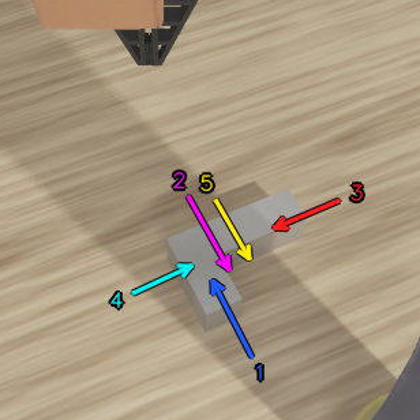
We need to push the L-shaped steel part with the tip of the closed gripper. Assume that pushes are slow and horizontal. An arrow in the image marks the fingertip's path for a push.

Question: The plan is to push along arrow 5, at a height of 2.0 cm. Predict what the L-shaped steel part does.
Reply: It slides, and turns clockwise by about 30° (seen from above).
